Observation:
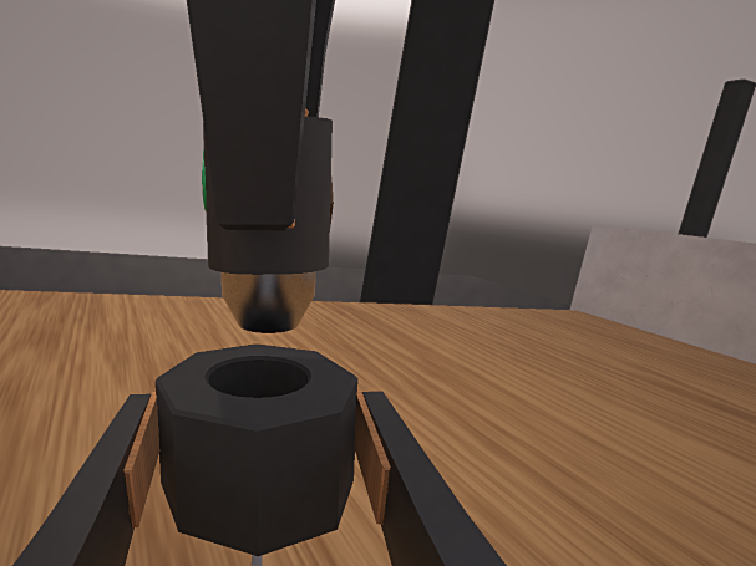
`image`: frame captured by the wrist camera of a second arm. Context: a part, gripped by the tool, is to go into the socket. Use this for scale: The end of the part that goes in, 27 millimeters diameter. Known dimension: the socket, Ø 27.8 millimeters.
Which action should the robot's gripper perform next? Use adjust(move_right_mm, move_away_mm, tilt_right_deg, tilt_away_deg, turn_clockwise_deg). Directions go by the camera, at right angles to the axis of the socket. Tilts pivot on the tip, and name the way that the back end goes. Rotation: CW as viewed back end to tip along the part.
adjust(-3.0, -9.1, 0, 1, 0)
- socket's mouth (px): (258, 374)
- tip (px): (268, 323)
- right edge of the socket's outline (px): (307, 374)
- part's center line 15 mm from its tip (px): (268, 273)
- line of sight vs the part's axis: 72°
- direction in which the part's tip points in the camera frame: [0.01, 0.97, 0.23]
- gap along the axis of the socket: 12 mm
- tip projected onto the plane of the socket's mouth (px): (268, 362)
